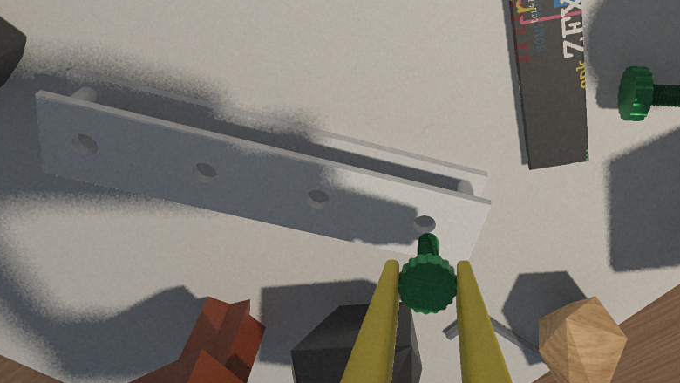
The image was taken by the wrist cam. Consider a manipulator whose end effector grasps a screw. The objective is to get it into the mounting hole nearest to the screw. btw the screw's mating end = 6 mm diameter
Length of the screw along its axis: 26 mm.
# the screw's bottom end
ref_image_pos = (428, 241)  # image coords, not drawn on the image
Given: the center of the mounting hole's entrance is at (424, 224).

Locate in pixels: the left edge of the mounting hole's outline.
(413, 224)
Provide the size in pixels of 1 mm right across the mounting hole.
3.5
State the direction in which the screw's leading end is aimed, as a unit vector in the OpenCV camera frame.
[-0.01, -0.34, 0.94]
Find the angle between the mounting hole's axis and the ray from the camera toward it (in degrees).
37°
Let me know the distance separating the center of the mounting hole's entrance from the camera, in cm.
16.7 cm
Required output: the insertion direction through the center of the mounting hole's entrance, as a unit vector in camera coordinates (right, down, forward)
[0.01, -0.55, 0.83]
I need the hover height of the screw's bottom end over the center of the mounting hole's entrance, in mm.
5 mm
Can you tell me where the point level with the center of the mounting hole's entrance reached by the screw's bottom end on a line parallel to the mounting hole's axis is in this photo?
(428, 230)
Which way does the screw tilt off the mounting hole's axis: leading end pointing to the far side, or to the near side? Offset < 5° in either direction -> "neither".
far side
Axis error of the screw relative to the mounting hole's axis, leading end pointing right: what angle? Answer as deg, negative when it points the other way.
0
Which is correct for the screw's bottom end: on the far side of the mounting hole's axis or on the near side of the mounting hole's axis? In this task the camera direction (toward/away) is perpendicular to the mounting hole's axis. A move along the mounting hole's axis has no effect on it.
far side
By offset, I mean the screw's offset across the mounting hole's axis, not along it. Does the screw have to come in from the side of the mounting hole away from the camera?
Yes
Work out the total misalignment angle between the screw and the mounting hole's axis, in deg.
13°
